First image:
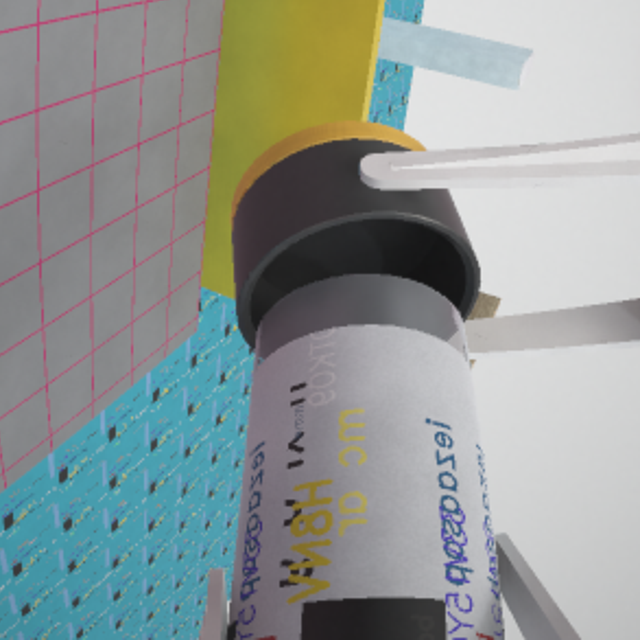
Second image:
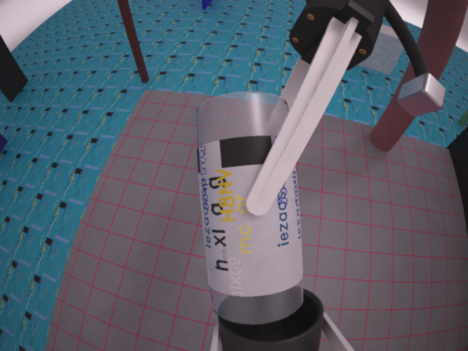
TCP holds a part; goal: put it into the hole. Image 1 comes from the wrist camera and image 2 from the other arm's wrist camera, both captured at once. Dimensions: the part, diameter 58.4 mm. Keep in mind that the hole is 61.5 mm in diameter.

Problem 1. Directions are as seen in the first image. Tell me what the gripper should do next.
Tilt the part's rear end 8 degrees right, pivoting on its leading end. Shift the part 2 mm right and 8 mm towards the camera. Then push it straight in.
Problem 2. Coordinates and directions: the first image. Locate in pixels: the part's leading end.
(360, 340)
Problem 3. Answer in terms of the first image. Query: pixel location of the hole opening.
(361, 307)
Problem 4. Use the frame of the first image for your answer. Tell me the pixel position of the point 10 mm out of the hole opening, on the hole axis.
(367, 334)
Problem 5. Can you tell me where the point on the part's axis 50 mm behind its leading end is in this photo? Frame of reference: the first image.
(364, 500)
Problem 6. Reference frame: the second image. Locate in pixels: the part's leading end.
(257, 303)
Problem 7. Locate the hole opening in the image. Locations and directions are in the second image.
(270, 308)
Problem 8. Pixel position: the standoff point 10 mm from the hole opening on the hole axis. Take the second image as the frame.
(270, 295)
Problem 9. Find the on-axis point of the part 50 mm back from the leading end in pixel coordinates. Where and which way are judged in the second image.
(251, 228)
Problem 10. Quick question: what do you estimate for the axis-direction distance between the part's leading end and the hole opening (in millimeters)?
5 mm
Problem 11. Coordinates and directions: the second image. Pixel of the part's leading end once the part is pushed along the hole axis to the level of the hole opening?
(257, 309)
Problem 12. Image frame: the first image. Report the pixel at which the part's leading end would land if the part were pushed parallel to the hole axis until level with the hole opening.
(357, 326)
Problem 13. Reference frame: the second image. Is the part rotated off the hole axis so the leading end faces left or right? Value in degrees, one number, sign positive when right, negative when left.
+1
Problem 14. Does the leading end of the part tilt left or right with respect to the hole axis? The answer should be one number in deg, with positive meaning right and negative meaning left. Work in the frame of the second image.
+1
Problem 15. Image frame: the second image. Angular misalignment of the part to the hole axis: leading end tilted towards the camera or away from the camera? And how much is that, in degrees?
towards, 8 degrees
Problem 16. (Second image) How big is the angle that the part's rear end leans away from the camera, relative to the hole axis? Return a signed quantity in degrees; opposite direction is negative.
+8
